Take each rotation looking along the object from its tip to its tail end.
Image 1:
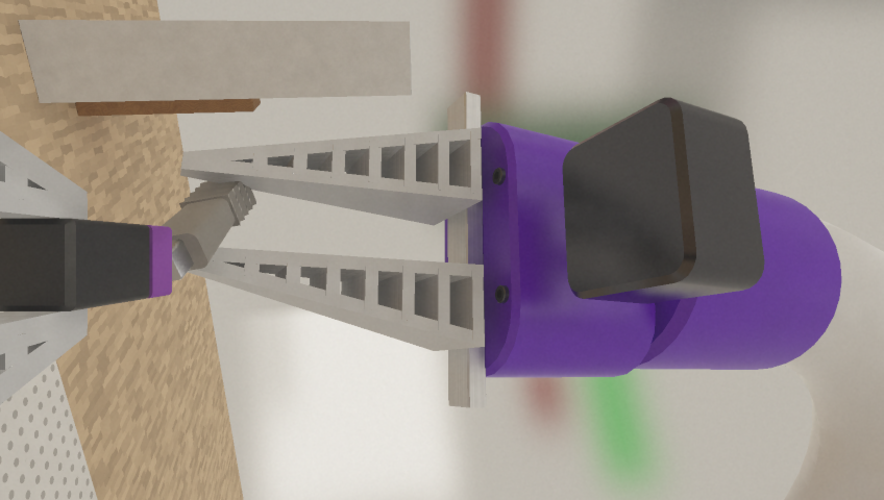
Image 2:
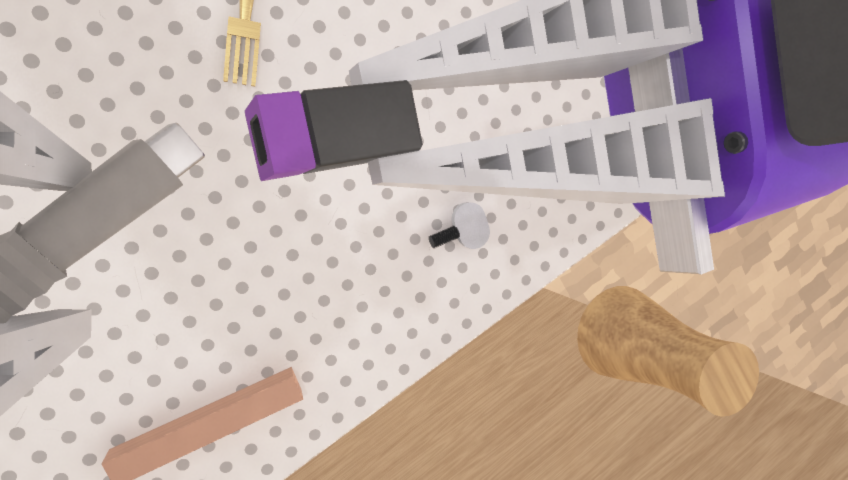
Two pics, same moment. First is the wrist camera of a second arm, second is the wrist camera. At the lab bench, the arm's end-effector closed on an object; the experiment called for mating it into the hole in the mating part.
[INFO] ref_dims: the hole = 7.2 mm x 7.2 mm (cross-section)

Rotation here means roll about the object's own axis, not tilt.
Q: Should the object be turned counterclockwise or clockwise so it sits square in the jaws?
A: clockwise
